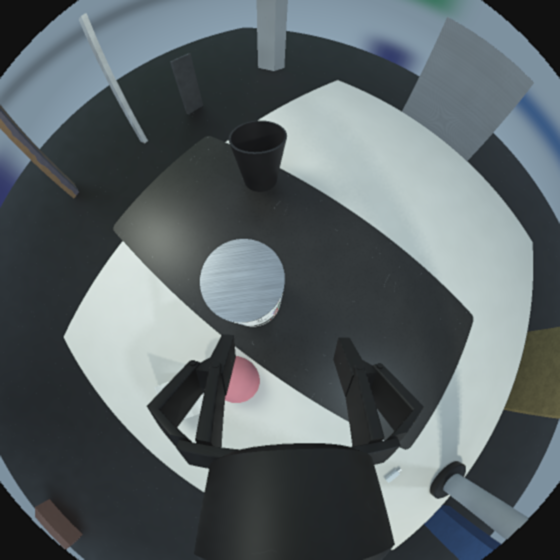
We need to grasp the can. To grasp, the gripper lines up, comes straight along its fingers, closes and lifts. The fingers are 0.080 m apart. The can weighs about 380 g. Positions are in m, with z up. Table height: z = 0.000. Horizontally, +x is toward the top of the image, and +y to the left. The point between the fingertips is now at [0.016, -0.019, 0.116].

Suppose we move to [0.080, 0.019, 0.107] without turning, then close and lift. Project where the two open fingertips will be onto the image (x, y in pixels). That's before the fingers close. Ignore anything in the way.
[197, 271] and [287, 274]

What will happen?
It's held firmly, and lifts cleanly.

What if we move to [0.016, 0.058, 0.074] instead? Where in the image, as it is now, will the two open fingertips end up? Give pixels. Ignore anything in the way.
[170, 339] and [244, 346]

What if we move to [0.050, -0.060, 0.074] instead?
[284, 310] and [360, 311]
